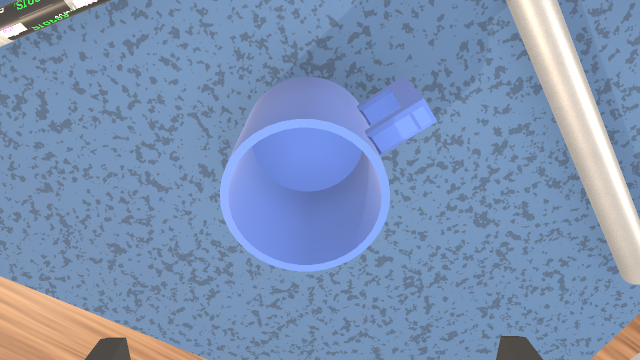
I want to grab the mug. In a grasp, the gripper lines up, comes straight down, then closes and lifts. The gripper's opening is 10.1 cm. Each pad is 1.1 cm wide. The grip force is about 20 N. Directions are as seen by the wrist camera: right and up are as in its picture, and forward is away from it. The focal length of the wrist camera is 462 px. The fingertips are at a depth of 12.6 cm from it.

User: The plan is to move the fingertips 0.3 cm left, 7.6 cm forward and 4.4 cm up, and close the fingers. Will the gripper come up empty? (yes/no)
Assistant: no

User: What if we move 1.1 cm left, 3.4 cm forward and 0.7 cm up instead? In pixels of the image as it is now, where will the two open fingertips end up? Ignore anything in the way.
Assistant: [139, 292] and [430, 292]

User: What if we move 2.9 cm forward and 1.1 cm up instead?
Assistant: [164, 285] and [465, 284]
